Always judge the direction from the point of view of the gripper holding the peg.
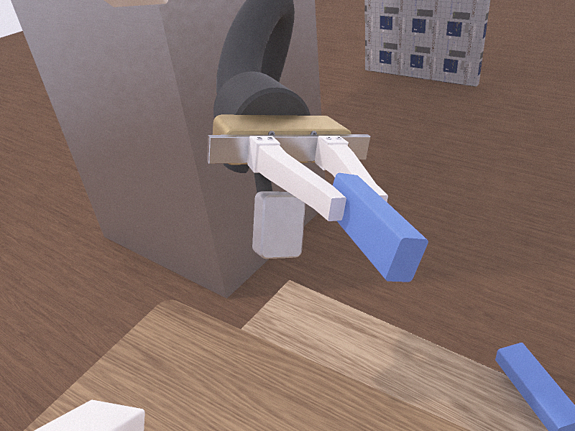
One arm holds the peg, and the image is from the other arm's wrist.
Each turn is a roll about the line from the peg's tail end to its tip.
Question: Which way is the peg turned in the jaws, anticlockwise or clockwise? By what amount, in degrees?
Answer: anticlockwise, 8°

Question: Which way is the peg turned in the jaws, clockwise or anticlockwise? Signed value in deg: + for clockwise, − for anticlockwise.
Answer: -8
